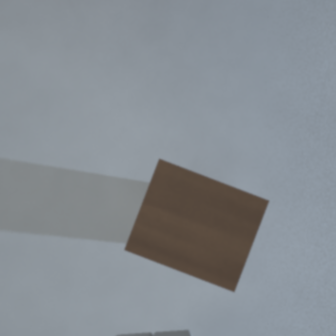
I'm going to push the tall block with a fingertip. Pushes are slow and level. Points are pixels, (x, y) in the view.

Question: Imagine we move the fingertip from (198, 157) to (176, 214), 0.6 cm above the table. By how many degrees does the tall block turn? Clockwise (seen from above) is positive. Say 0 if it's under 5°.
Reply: -25
